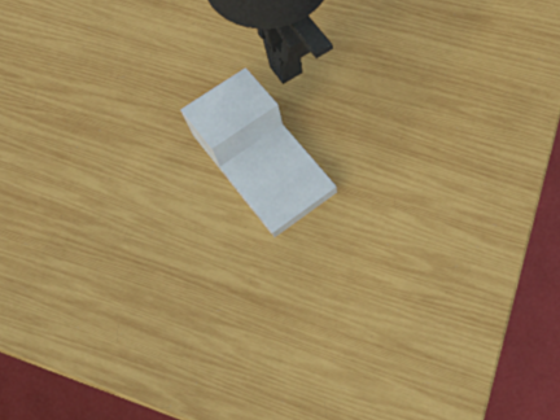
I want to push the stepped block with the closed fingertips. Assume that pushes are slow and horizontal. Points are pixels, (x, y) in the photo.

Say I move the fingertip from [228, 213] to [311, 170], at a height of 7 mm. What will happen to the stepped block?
It slides, and turns counterclockwise by about 50° (seen from above).
